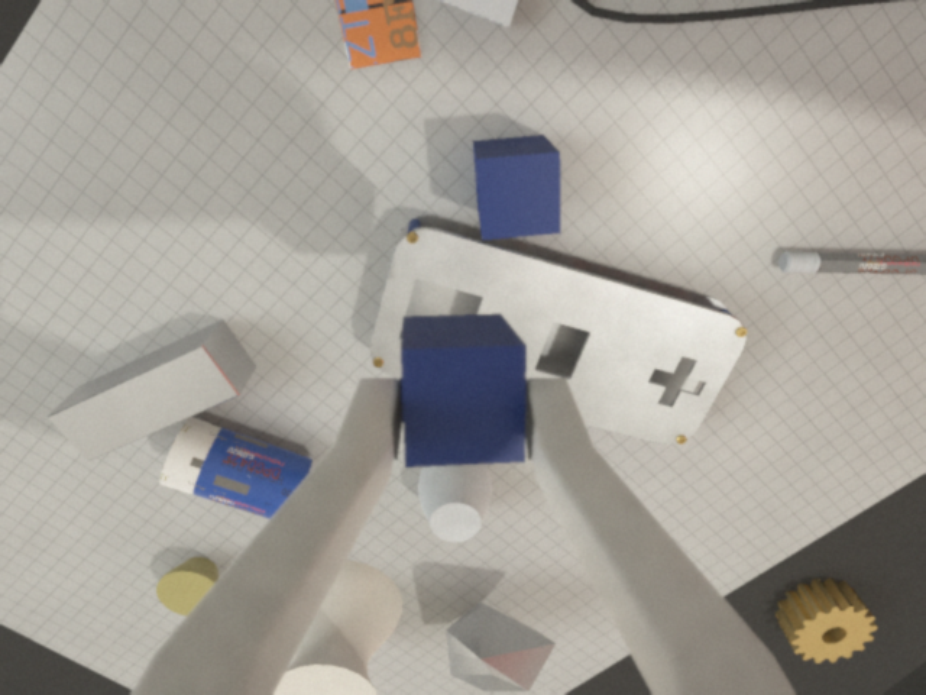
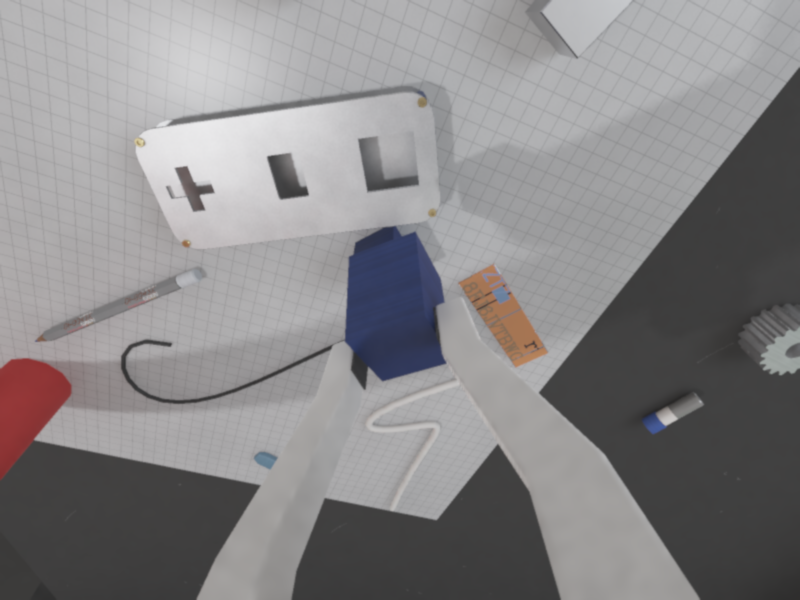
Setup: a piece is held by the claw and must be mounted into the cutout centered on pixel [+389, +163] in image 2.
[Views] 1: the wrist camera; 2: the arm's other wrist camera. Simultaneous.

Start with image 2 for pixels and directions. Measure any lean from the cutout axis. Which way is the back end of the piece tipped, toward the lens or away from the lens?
Away from the lens
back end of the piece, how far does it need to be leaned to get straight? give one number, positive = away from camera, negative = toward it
-14°
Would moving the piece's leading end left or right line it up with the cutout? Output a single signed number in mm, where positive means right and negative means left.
-4.0
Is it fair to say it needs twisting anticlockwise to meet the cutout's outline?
No
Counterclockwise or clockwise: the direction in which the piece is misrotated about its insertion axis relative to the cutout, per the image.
counterclockwise
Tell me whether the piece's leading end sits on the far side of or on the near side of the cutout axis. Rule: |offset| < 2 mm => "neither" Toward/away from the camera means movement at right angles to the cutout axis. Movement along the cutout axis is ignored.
Far side
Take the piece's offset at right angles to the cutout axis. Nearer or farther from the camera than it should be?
farther
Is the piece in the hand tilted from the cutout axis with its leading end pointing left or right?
Left
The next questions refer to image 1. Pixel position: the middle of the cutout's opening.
[440, 318]
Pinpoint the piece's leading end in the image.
[453, 362]
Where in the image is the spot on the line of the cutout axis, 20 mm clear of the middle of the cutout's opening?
[439, 339]
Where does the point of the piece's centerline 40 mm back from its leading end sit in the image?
[464, 405]
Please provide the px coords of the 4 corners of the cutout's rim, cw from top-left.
[415, 278], [483, 297], [463, 356], [398, 339]
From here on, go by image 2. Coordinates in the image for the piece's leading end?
[396, 268]
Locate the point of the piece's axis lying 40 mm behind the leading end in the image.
[401, 349]
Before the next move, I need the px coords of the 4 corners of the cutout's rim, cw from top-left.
[357, 138], [413, 131], [419, 186], [367, 192]
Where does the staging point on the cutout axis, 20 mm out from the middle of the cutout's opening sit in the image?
[388, 175]
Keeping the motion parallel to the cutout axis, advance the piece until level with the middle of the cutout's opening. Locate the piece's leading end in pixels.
[396, 199]
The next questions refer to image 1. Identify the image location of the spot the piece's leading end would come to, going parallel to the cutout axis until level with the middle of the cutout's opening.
[452, 273]
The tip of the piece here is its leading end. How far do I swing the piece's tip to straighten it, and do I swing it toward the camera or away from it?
14°, toward the camera
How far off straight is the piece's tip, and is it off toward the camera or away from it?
14°, away from the camera
